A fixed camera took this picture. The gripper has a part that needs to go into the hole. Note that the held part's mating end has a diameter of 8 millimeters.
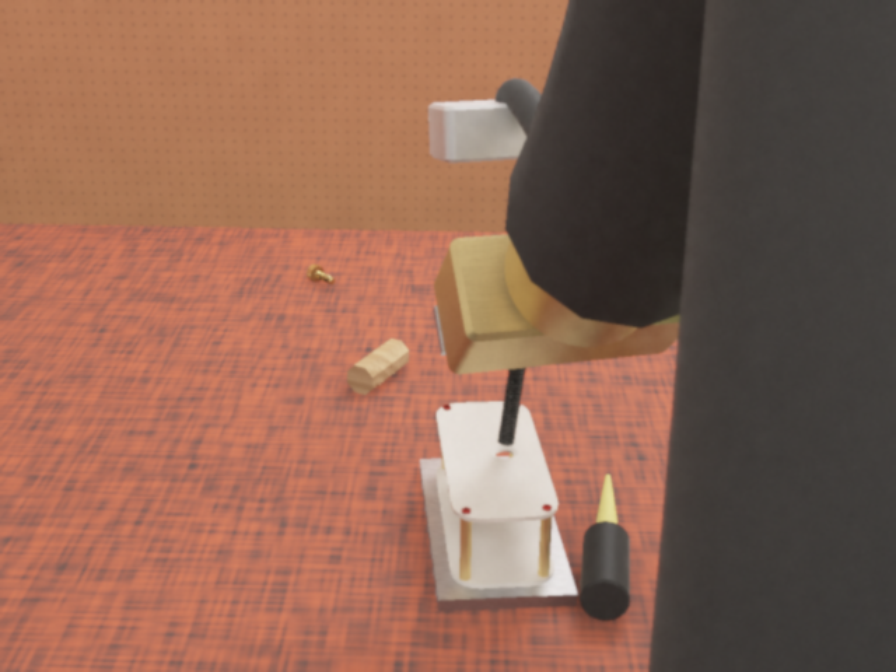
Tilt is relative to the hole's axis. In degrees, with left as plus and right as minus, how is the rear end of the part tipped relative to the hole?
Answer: -6°
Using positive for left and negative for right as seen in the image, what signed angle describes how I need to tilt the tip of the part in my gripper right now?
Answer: -6°
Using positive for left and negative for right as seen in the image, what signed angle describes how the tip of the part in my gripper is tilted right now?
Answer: 6°
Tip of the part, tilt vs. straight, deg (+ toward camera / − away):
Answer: 6°
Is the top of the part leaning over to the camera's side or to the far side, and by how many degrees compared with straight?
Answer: To the far side, 6 degrees.
